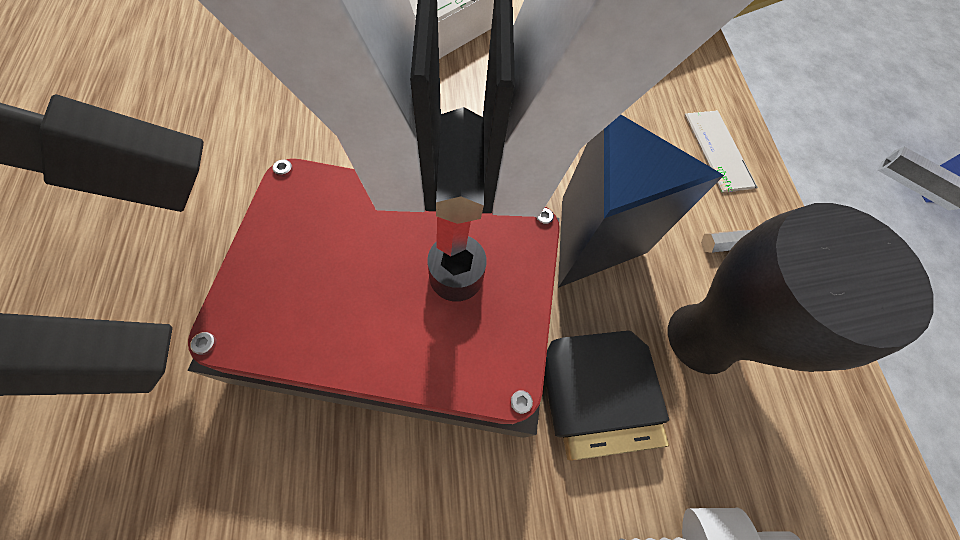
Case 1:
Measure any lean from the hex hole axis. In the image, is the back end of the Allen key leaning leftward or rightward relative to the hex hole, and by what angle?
Rightward, 2.2°

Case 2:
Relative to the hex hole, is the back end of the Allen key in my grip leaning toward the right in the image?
Yes

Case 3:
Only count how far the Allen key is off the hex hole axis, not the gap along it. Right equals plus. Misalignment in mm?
-1.7 mm

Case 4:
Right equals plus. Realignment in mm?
1.7 mm

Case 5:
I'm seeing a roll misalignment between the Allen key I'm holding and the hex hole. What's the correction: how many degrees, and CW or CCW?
9.3° CW

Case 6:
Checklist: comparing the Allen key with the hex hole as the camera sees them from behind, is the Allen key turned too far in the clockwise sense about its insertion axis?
No

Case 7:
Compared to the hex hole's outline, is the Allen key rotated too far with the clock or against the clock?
against

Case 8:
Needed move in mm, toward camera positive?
1.0 mm
